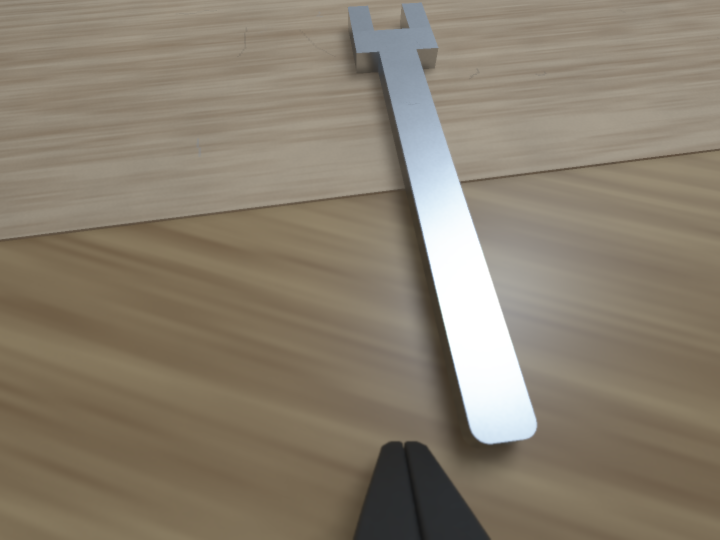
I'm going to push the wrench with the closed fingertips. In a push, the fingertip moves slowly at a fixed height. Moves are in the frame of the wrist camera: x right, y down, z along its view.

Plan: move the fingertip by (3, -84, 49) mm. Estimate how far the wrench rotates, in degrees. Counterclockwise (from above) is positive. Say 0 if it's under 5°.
0

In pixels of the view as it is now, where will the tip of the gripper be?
(395, 135)

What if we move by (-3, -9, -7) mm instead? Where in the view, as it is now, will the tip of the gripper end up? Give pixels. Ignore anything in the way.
(393, 419)

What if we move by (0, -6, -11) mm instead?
(409, 444)
